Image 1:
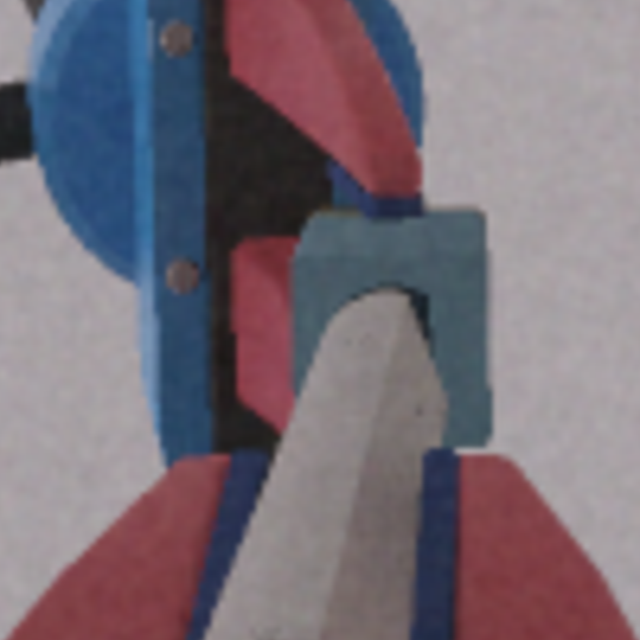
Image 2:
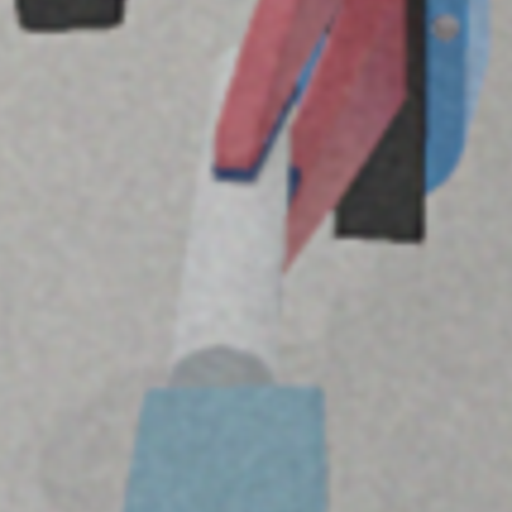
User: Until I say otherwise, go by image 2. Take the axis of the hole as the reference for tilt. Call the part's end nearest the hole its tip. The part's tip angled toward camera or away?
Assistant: away

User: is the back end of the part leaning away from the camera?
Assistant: no

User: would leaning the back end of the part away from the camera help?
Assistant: yes

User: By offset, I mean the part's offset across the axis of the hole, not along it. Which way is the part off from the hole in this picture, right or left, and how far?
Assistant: Left, 2.3 mm

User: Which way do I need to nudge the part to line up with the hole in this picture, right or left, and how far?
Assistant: Right, 2.3 mm

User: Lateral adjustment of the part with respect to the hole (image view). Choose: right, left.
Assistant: Right
